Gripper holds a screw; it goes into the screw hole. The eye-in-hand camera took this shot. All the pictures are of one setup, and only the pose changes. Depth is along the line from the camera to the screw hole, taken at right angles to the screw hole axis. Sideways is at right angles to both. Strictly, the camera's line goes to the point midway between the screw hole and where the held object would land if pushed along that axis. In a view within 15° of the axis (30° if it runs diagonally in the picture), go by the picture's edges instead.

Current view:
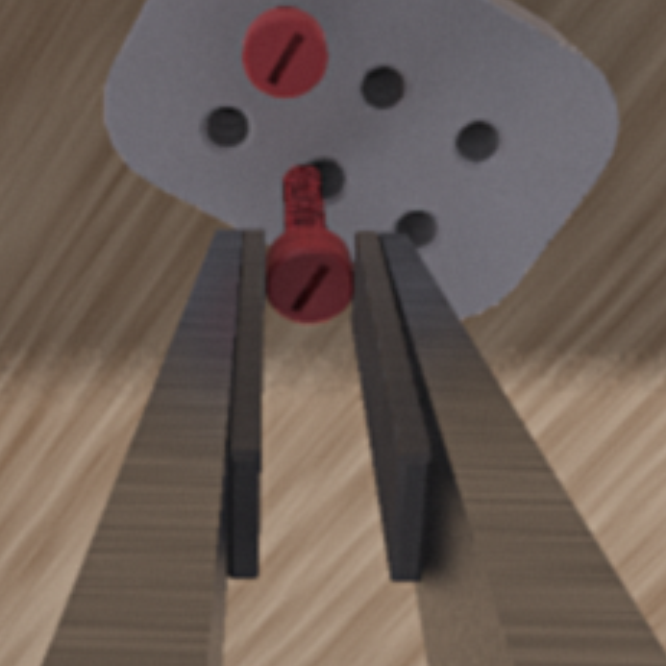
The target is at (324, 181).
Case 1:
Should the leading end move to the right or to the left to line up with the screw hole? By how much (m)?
0.0028 m right
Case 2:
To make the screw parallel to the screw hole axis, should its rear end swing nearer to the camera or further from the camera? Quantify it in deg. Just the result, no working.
3° nearer
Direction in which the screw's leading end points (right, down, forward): [0.00, -0.41, 0.91]

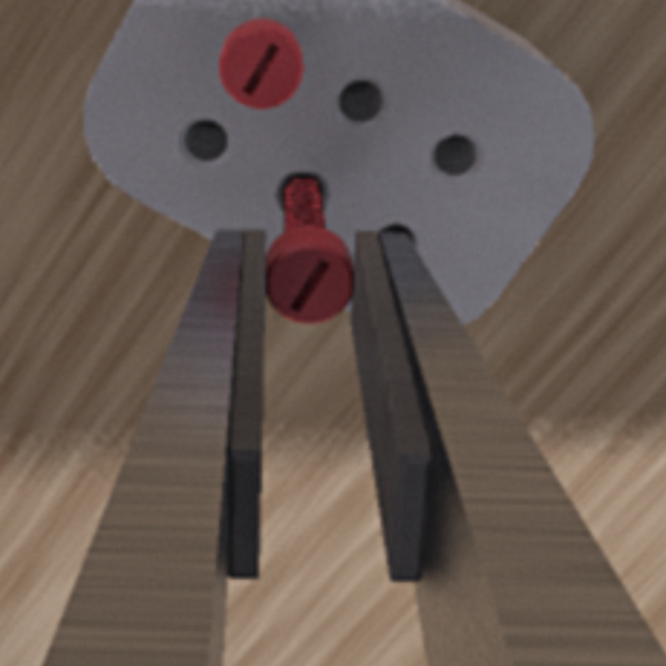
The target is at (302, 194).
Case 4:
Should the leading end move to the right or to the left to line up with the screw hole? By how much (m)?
0.0000 m
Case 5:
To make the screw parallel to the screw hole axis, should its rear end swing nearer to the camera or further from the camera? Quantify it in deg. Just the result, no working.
0°
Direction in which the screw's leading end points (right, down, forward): [0.00, -0.32, 0.95]

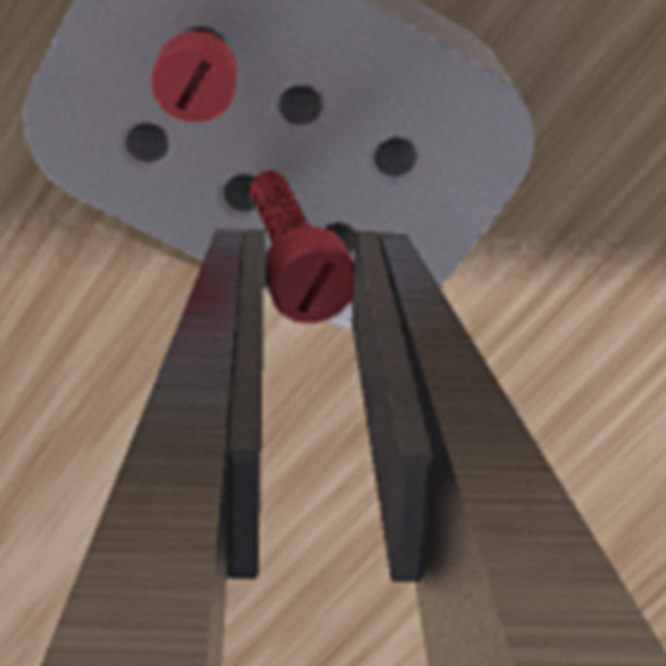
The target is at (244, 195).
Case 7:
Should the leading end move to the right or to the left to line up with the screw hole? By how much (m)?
0.0031 m left
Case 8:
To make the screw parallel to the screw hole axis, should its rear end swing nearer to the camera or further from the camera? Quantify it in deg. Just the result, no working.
2° further
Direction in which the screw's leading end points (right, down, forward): [-0.20, -0.37, 0.91]

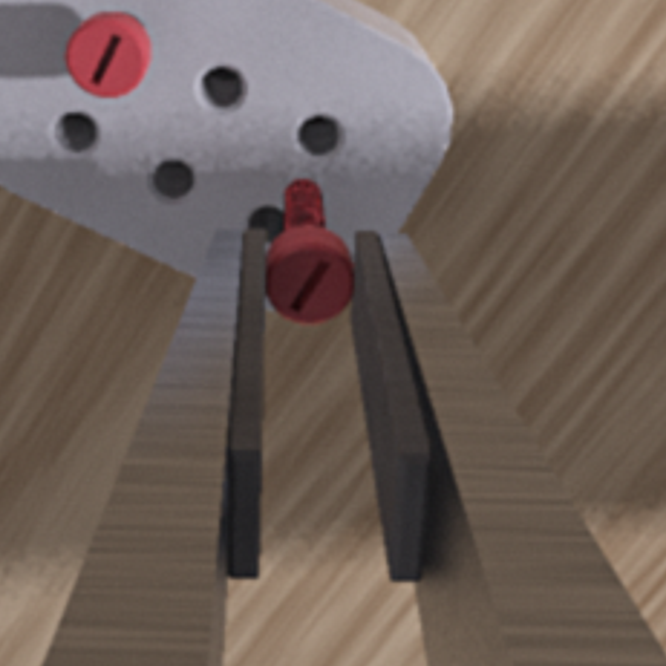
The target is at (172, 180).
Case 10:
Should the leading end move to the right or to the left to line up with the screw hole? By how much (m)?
0.0170 m left
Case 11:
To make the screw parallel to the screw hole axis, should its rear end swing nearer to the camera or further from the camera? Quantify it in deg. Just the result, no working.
0°
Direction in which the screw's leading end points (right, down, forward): [0.00, -0.32, 0.95]

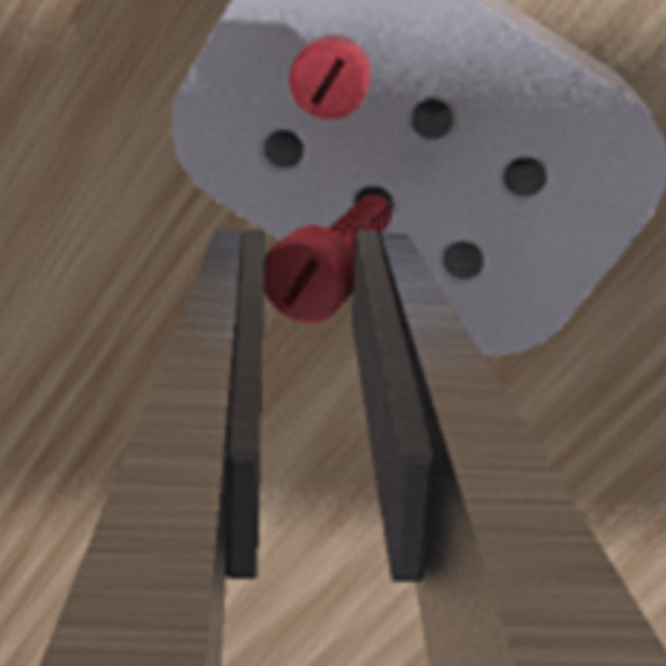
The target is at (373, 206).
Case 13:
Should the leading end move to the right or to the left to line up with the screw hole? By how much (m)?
0.0003 m left
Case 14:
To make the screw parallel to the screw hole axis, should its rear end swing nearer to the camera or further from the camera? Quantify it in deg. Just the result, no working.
0°
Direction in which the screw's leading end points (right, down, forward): [0.40, -0.23, 0.89]

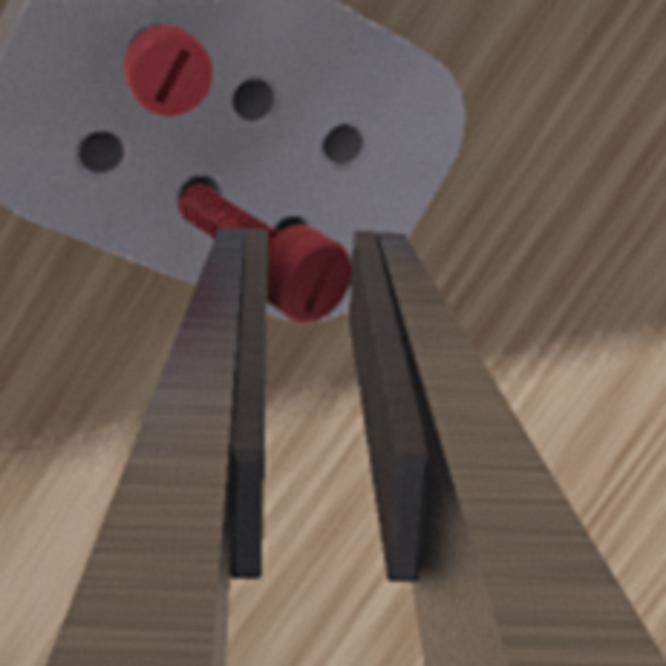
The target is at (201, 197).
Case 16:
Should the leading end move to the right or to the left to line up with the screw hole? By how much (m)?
0.0010 m right
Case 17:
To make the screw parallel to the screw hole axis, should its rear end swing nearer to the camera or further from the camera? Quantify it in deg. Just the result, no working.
9° nearer
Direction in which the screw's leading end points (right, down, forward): [-0.57, -0.29, 0.77]

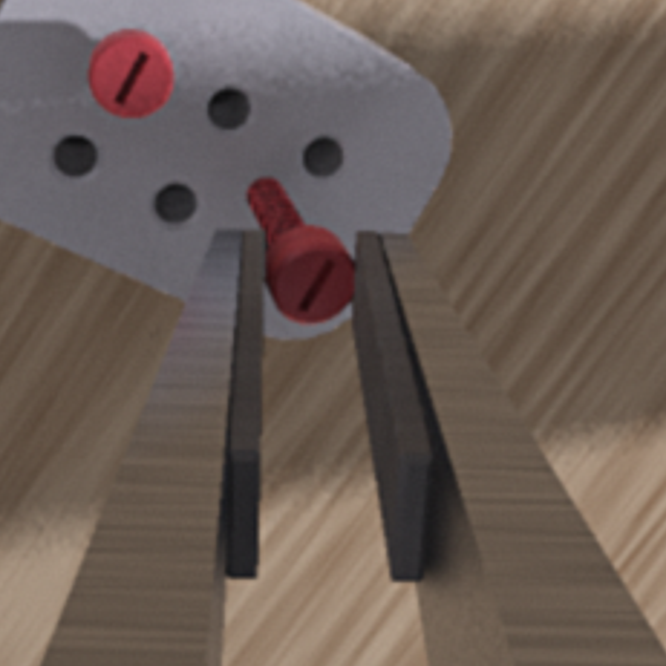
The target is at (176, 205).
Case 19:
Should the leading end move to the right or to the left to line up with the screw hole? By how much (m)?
0.0112 m left
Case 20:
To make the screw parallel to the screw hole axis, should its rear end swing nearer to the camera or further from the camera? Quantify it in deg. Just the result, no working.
4° nearer
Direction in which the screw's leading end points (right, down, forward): [-0.22, -0.33, 0.92]

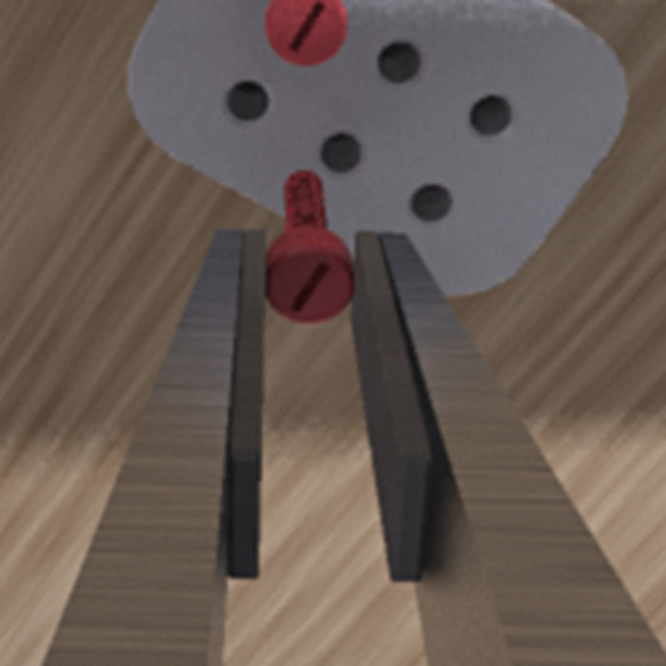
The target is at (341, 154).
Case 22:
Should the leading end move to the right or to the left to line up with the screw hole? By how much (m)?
0.0054 m right
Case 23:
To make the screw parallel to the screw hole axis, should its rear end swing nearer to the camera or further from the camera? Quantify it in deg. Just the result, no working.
3° nearer
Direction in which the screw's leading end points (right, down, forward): [0.01, -0.38, 0.93]
